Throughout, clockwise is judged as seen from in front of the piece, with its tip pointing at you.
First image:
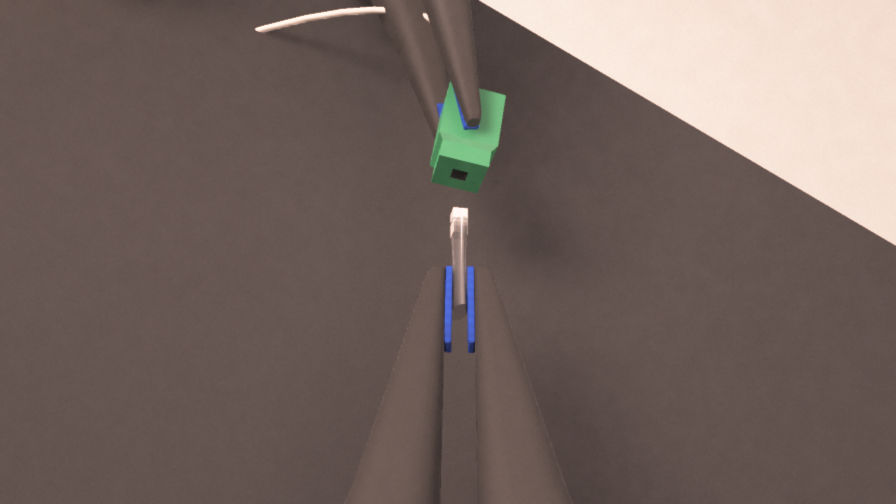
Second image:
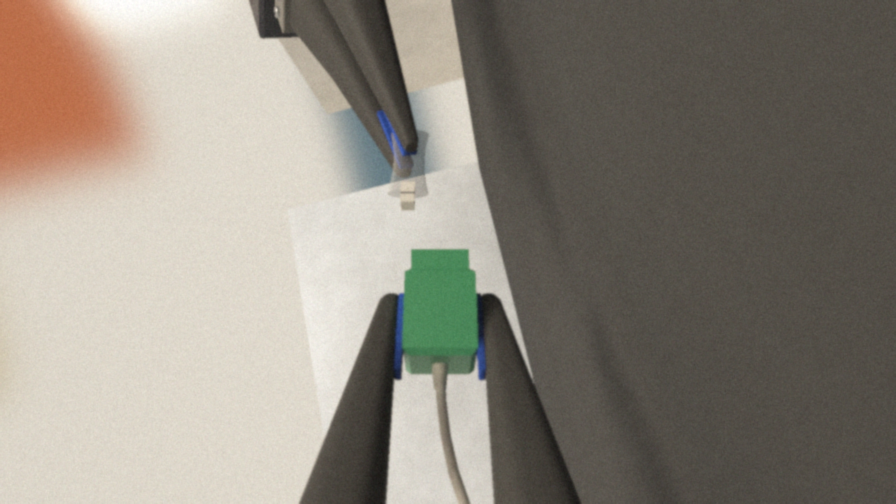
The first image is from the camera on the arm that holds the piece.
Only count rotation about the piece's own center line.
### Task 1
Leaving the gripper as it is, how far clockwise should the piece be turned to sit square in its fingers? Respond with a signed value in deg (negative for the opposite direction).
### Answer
11
